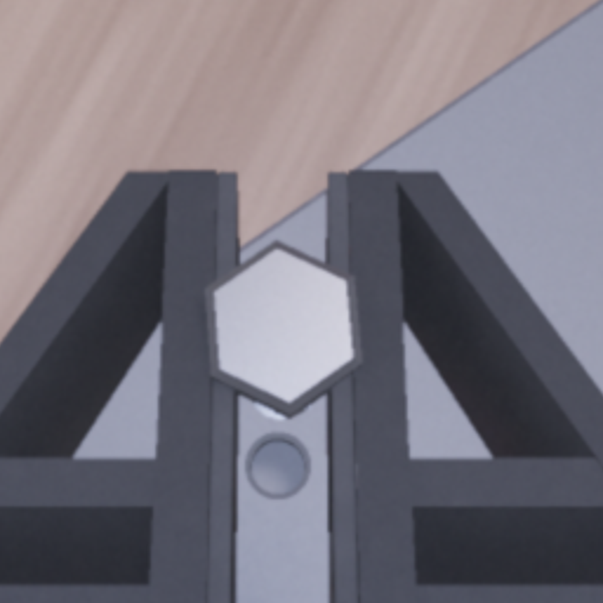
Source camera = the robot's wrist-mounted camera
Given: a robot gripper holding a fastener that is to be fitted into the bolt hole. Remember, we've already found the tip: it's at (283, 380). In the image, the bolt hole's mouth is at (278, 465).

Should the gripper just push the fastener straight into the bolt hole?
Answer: Yes. It's lined up and straight, so push it straight in.
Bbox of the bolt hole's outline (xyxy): [251, 438, 304, 493]
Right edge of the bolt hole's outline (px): (304, 465)
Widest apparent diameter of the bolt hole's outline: 55 px
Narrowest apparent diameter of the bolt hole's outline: 53 px
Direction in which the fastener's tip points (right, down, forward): [0.00, 0.29, 0.96]
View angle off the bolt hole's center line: 4°
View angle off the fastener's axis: 6°
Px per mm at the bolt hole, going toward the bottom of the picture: 16.2

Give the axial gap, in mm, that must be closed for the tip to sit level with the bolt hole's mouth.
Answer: Unclear from nearly end-on: probably 53 to 69 mm. A look from the side would help.
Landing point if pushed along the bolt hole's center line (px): (282, 471)
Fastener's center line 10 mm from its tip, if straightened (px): (283, 350)
